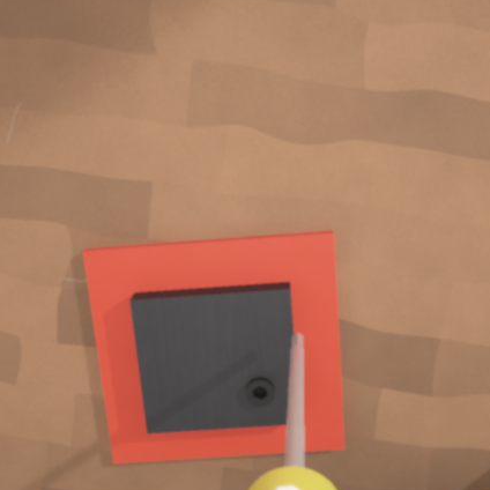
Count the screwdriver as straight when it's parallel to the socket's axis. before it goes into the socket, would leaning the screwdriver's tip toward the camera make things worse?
no
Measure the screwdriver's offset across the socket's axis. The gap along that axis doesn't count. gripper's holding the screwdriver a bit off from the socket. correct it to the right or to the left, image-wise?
to the left
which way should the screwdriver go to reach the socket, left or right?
left
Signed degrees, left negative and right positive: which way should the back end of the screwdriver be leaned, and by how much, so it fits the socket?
+3°
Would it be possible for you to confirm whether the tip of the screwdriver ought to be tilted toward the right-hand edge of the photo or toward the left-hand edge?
It ought to be tilted toward the left-hand edge.
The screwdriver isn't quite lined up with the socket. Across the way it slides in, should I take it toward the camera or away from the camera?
away
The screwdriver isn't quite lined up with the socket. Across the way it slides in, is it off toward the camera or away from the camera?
toward
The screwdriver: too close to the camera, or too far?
Too close
